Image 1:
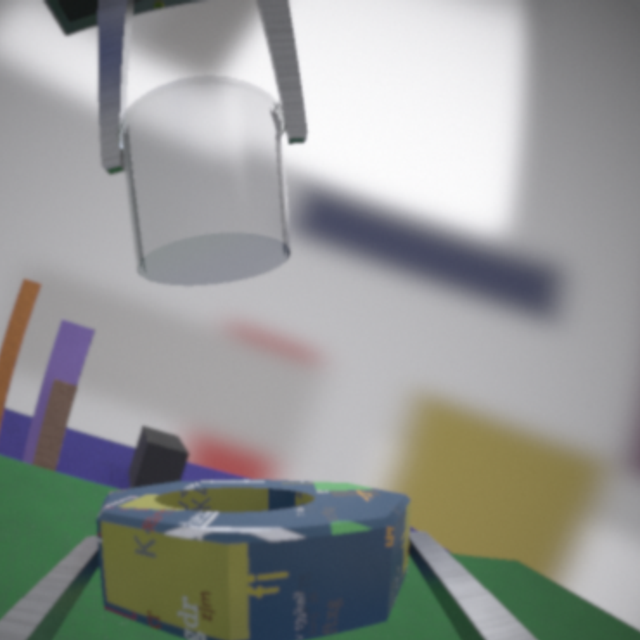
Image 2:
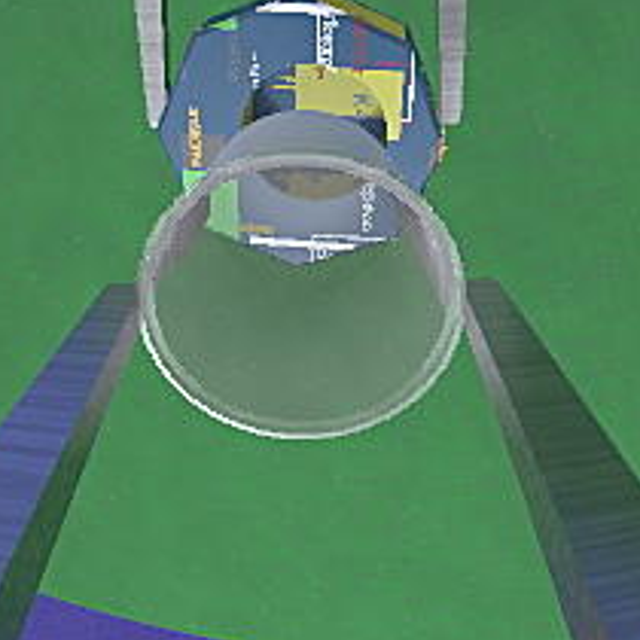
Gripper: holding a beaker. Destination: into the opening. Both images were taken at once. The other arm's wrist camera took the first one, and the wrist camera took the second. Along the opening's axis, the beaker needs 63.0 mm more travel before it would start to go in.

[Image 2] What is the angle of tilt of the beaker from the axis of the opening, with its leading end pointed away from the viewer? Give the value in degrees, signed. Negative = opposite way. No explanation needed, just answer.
7
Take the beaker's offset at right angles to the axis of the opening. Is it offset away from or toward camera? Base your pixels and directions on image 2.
Toward
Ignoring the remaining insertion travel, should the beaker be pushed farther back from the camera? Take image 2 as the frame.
Yes.
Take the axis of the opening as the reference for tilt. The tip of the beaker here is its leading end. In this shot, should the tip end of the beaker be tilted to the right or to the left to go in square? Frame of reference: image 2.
It should be tilted to the right.
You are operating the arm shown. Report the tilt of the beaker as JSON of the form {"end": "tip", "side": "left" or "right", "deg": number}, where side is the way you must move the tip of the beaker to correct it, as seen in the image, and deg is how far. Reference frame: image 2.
{"end": "tip", "side": "right", "deg": 5}
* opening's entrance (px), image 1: [234, 497]
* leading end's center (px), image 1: [214, 263]
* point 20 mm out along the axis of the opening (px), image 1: [234, 424]
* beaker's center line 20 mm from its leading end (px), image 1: [207, 199]
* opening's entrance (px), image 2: [313, 134]
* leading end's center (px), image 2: [303, 204]
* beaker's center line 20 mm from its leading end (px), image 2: [302, 243]
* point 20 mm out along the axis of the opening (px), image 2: [305, 161]
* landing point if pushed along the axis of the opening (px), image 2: [329, 107]
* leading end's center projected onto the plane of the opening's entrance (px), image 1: [212, 502]
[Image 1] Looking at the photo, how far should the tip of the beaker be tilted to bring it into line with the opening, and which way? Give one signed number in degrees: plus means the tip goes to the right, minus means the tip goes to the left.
-7°
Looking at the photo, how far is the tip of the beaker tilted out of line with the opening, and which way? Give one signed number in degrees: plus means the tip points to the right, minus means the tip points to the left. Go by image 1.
7°
